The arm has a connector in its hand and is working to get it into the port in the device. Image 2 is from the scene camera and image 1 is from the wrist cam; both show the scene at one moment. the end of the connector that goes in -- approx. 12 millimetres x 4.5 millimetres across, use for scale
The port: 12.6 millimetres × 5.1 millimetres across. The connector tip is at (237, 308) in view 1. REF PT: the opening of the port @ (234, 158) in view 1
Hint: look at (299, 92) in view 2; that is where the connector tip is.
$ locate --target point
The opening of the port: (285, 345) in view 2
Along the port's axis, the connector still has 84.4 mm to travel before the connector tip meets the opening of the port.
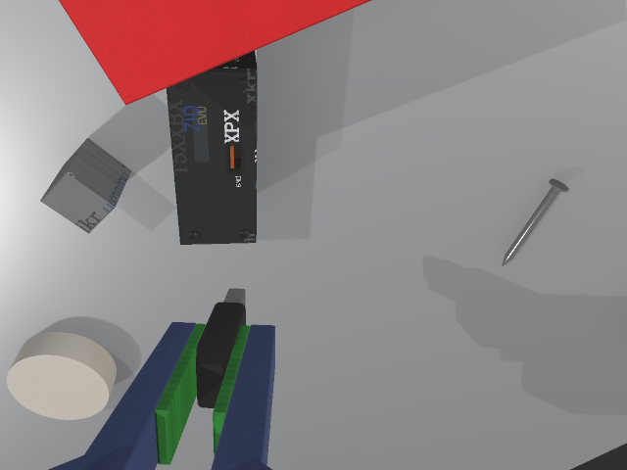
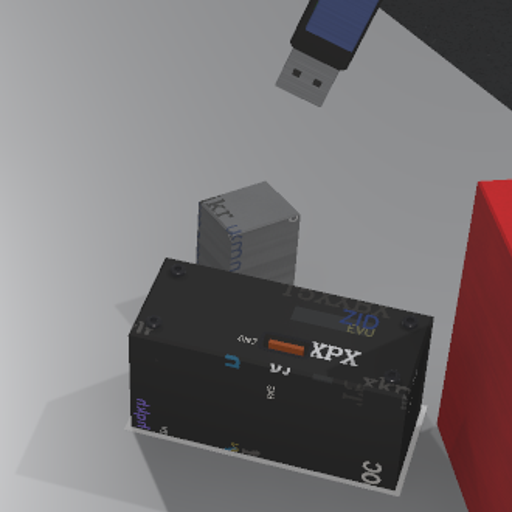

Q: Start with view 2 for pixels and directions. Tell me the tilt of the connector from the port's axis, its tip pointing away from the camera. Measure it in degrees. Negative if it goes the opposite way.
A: -5

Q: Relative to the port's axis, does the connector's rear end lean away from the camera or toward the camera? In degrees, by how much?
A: Away, 5°

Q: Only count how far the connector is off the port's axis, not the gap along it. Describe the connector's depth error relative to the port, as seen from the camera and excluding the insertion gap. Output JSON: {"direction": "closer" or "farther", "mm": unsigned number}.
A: {"direction": "farther", "mm": 0.9}

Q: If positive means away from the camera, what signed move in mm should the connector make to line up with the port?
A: -0.9 mm

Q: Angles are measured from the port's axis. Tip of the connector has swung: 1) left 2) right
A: 1
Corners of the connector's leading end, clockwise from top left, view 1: (228, 287), (245, 288), (245, 328), (229, 327)
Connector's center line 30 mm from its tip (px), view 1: (218, 363)
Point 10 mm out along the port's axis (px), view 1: (235, 171)
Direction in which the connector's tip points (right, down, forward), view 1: [0.03, -0.30, 0.95]
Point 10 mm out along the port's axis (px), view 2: (287, 318)
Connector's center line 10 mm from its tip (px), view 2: (316, 59)
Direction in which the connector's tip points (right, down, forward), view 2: [-0.34, 0.68, 0.64]
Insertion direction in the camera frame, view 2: [0.00, 0.69, 0.73]
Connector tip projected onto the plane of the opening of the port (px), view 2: (284, 342)
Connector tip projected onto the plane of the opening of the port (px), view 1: (232, 159)

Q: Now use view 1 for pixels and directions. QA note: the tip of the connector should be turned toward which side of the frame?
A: Left

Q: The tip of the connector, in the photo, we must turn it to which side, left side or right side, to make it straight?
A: left
